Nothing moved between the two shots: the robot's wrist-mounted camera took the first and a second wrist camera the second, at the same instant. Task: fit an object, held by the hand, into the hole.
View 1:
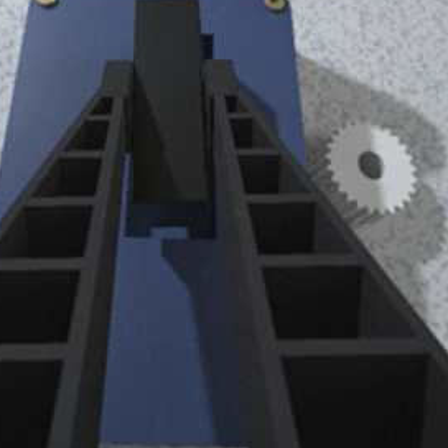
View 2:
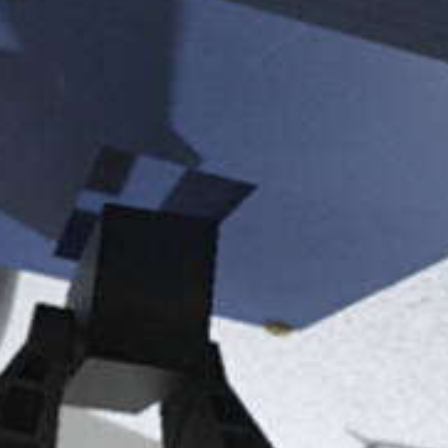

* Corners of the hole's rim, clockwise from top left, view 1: (137, 32), (213, 33), (216, 239), (124, 237)
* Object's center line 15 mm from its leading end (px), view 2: (121, 346)
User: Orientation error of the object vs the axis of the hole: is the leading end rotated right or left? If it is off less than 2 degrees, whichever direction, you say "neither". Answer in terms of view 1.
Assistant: Right
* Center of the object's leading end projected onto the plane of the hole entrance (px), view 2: (138, 222)
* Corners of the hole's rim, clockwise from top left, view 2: (102, 145), (259, 185), (162, 282), (51, 256)
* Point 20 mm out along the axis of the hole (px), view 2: (116, 337)
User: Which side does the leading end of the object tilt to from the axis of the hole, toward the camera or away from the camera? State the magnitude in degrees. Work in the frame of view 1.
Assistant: 0 degrees
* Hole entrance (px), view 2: (138, 226)
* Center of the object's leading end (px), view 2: (131, 259)
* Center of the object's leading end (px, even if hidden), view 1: (174, 124)
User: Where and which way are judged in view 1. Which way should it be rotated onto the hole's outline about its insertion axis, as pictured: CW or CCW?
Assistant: CW
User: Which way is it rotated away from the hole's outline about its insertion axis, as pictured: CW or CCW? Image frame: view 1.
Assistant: CCW
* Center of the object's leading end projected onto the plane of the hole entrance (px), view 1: (174, 133)
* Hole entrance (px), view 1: (173, 125)
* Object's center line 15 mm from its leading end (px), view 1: (170, 101)
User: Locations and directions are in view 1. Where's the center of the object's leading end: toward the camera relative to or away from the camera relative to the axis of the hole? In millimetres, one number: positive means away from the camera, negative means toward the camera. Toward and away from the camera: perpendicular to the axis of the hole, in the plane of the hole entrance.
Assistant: -2
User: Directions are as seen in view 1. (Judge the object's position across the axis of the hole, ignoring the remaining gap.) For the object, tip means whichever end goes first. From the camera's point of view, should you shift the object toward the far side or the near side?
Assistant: The far side
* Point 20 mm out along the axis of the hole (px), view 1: (173, 96)
